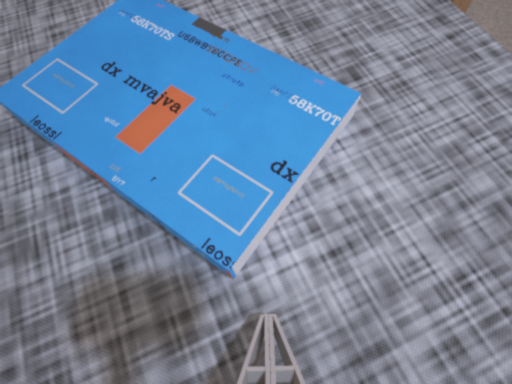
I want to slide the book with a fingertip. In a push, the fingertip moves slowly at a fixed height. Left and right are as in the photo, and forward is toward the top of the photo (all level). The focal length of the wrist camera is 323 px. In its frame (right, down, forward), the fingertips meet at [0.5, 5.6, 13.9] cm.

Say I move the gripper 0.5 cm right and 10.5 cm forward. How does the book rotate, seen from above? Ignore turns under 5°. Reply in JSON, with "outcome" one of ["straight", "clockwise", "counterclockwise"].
{"outcome": "counterclockwise"}

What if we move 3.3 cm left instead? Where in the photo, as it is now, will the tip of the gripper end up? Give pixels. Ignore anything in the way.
[192, 323]

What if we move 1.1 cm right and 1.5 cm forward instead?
[292, 286]
